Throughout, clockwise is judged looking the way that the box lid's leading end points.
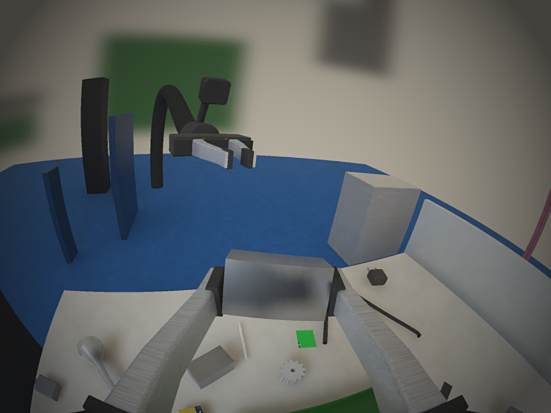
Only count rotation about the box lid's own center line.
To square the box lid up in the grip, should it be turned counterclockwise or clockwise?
counterclockwise
